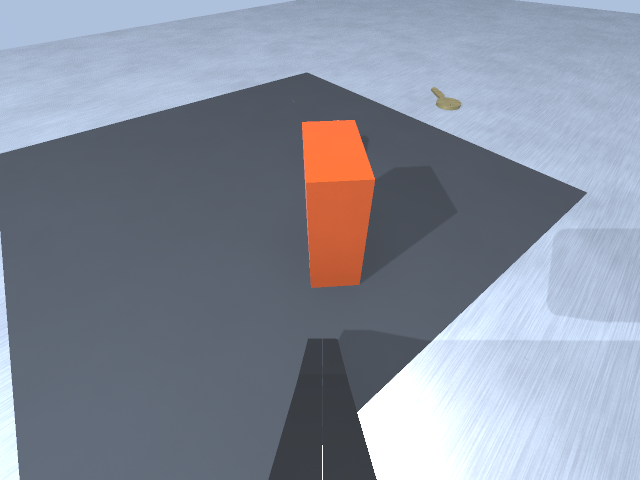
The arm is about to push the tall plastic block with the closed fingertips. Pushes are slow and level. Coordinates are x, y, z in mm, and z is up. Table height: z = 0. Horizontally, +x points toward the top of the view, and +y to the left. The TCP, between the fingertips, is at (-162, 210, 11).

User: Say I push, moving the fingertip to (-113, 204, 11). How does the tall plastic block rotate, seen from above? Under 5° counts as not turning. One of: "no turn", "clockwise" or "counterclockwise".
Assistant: no turn
